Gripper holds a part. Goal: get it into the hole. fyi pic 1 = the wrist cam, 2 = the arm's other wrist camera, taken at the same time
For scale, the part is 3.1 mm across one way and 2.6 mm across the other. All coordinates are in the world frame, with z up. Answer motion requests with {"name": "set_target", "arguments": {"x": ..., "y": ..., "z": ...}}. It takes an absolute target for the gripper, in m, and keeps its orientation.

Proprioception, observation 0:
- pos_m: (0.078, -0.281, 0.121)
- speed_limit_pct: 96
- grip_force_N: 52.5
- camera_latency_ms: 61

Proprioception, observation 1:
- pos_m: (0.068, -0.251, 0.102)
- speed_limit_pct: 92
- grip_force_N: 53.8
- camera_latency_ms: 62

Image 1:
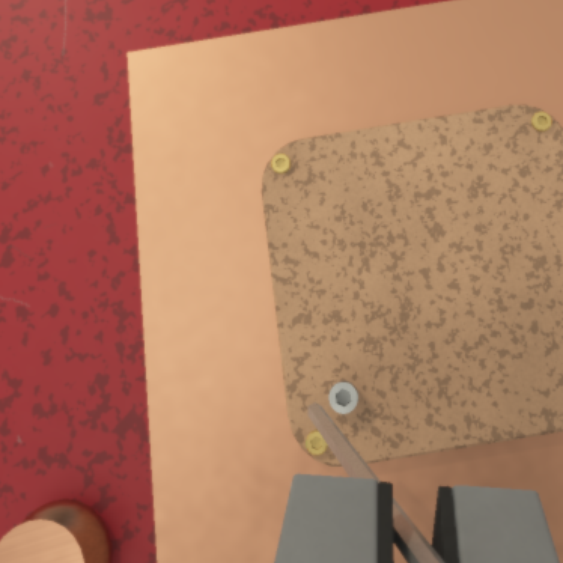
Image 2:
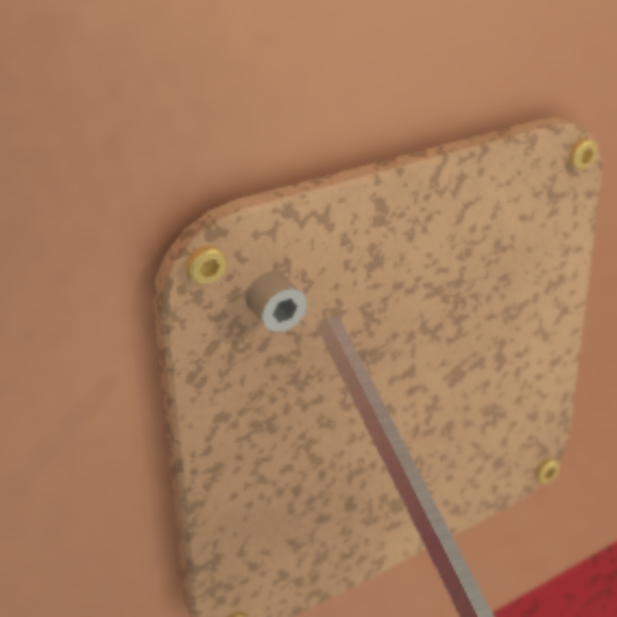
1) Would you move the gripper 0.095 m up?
{"name": "set_target", "arguments": {"x": 0.068, "y": -0.251, "z": 0.197}}
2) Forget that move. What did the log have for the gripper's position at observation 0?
(0.078, -0.281, 0.121)
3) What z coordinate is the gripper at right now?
0.102 m
